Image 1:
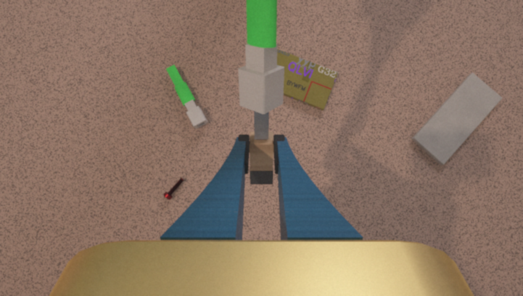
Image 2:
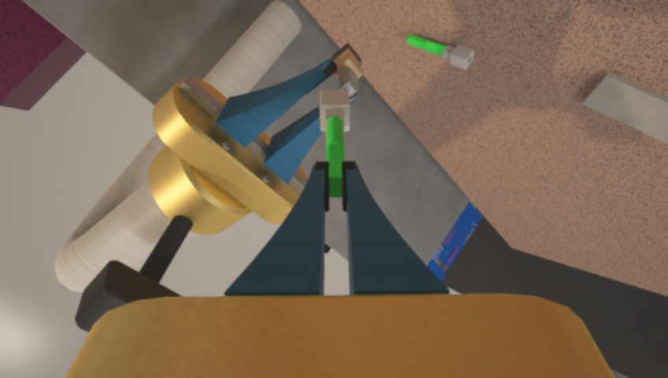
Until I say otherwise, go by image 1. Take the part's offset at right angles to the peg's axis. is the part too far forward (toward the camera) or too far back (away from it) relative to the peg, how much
too far forward, 10 mm
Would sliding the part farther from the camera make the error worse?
No
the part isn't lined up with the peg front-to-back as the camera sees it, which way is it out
forward, toward the camera
